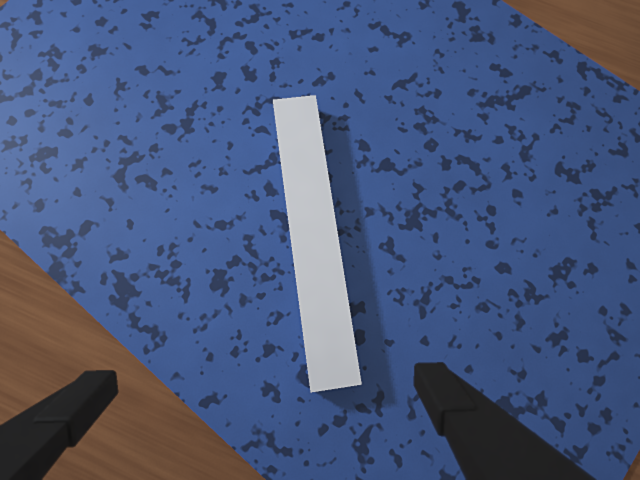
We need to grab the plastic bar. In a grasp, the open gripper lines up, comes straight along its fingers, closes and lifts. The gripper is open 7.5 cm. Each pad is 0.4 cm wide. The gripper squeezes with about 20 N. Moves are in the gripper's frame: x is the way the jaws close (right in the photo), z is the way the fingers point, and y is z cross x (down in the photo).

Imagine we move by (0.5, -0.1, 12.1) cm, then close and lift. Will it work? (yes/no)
yes
